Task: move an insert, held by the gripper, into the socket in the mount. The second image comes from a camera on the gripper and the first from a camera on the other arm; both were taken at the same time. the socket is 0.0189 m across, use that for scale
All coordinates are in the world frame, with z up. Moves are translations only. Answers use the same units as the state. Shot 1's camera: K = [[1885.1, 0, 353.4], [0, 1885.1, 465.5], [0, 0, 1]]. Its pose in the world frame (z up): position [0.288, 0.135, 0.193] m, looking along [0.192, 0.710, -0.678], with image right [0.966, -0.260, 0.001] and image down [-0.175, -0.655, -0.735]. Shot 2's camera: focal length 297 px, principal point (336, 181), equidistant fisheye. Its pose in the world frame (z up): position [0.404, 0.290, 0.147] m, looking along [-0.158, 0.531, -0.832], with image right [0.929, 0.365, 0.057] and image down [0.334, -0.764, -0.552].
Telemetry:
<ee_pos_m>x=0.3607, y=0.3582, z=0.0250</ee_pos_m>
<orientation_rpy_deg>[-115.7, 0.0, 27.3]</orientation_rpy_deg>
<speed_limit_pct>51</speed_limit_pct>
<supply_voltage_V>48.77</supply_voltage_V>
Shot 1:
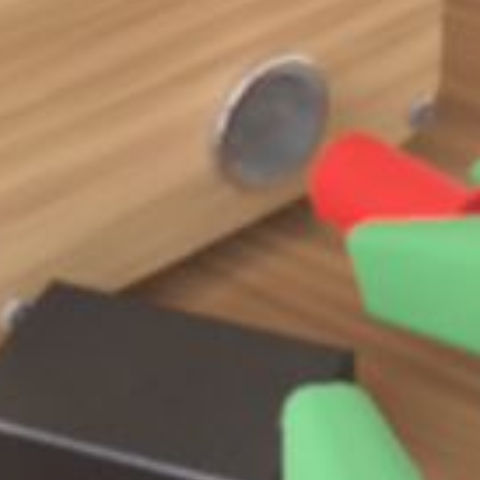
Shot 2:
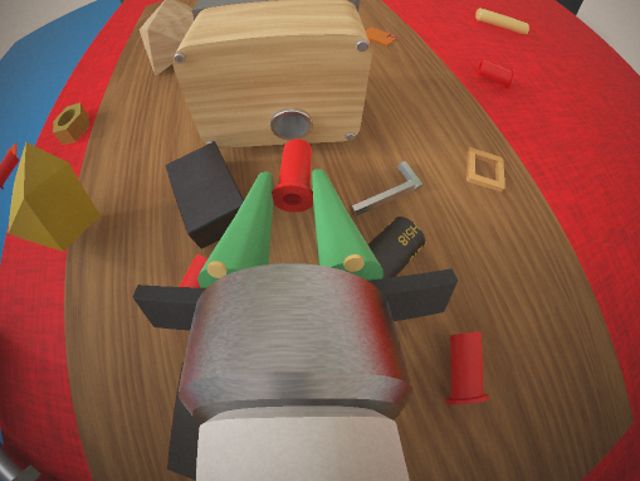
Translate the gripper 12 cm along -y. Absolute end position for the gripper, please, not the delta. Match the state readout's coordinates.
x=0.3607, y=0.2382, z=0.0250
